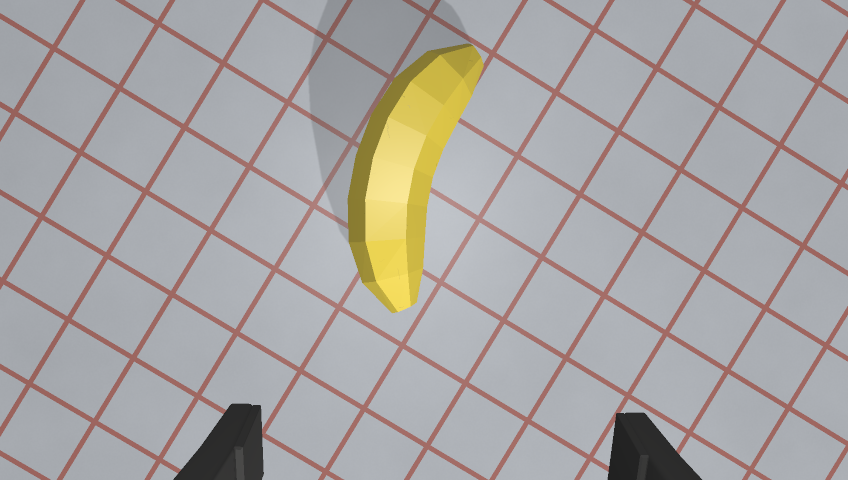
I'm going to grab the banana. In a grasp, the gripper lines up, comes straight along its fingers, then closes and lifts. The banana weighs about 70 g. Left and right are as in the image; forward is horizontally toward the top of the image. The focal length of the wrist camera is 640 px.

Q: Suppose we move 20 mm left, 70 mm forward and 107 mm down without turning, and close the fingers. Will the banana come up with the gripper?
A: Yes

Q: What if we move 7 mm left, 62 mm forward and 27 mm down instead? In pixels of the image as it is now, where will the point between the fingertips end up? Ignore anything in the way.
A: (411, 220)
